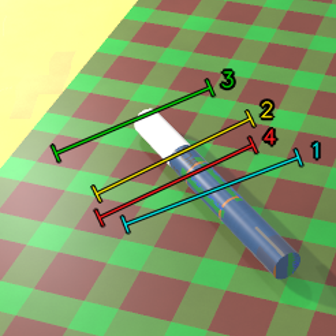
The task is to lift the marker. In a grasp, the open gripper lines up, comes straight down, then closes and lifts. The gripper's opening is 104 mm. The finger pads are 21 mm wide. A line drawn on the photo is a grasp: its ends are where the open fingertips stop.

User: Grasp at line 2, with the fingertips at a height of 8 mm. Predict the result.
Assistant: It's held firmly, and lifts cleanly.
